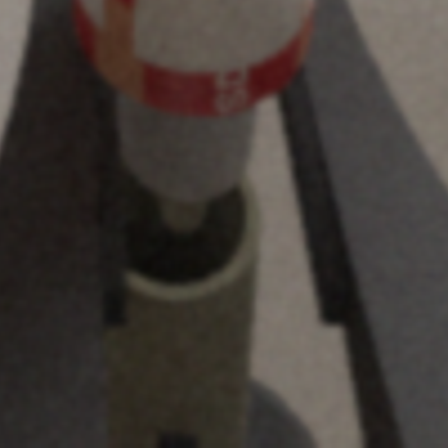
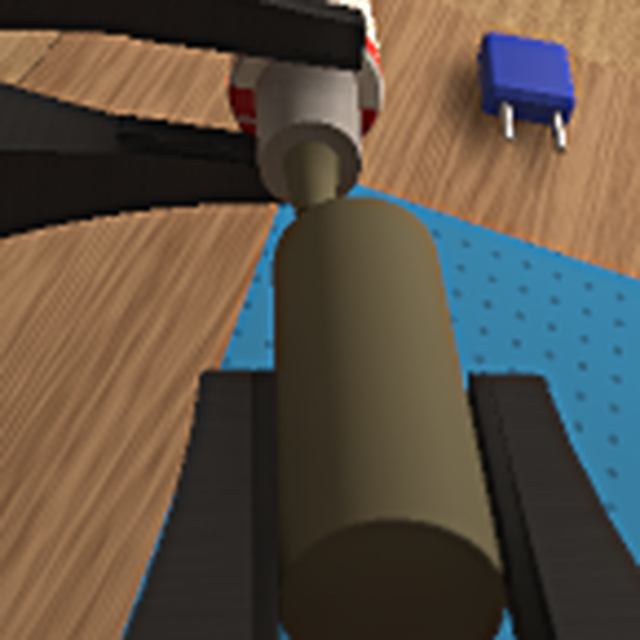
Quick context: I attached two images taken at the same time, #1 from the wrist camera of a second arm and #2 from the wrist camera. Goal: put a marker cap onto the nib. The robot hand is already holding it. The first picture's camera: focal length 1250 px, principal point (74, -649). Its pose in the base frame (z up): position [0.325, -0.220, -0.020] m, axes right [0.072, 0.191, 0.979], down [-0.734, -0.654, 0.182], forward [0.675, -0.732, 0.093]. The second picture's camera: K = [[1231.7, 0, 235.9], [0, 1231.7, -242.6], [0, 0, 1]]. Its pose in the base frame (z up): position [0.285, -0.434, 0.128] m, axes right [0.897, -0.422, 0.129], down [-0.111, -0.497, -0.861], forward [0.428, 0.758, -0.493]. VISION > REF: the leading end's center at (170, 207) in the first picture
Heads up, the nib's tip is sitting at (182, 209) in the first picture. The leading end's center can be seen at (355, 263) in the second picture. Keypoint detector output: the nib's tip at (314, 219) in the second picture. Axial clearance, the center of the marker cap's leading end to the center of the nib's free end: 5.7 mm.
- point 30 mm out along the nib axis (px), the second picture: (328, 442)
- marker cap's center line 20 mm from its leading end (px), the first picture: (165, 340)
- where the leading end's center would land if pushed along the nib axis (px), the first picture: (172, 166)
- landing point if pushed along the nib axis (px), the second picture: (351, 227)
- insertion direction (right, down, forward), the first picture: [0.00, -0.94, -0.35]

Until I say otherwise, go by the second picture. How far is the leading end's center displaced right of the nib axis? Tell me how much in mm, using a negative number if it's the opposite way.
4.1

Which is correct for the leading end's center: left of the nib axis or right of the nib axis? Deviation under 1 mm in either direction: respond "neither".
right
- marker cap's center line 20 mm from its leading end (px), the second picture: (371, 413)
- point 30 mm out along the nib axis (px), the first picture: (172, 413)

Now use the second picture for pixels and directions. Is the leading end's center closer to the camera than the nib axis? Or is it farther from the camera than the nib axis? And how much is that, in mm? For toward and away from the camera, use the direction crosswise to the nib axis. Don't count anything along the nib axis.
1.5 mm farther

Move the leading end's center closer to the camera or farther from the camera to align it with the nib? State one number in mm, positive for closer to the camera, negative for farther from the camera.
1.5

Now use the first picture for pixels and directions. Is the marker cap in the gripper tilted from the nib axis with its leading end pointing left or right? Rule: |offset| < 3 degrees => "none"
none
